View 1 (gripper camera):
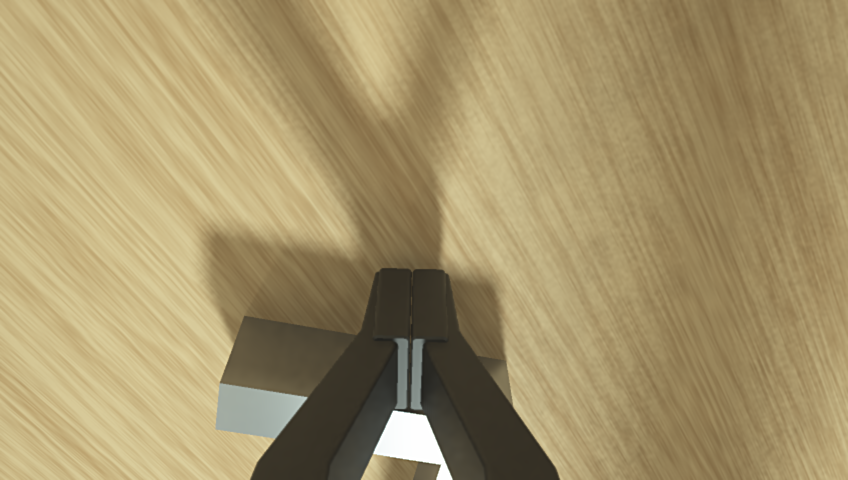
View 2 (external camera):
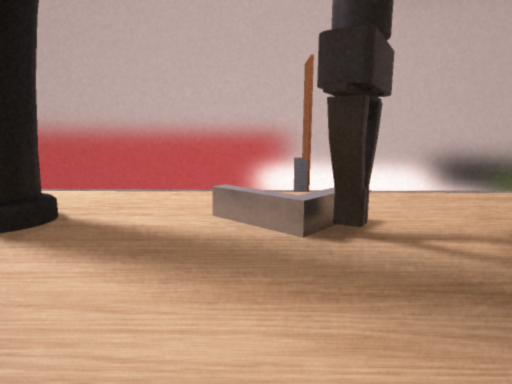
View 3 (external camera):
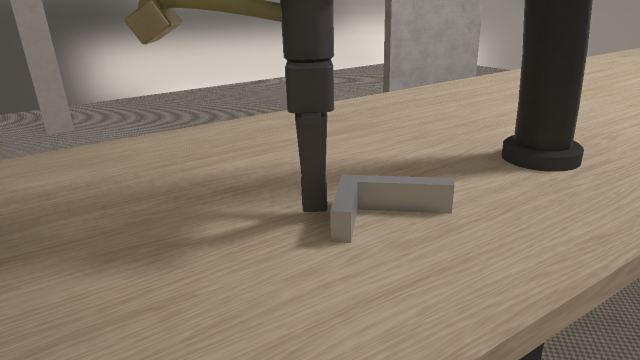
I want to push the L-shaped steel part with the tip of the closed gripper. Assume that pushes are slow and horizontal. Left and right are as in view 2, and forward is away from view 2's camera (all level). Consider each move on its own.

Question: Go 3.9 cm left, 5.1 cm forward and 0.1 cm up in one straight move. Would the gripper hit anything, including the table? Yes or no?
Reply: Yes

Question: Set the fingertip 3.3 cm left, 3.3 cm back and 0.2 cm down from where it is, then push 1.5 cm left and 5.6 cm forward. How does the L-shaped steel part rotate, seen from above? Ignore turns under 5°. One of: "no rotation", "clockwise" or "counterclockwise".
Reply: no rotation

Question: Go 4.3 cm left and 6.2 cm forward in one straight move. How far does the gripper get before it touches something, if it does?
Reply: About 1.0 cm

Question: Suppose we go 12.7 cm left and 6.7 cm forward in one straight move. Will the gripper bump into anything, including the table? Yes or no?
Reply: Yes

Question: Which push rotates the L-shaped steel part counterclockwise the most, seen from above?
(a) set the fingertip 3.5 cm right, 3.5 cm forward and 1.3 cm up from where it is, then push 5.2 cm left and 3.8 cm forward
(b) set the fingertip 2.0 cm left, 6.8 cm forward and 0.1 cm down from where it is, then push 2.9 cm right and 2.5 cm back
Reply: (a)
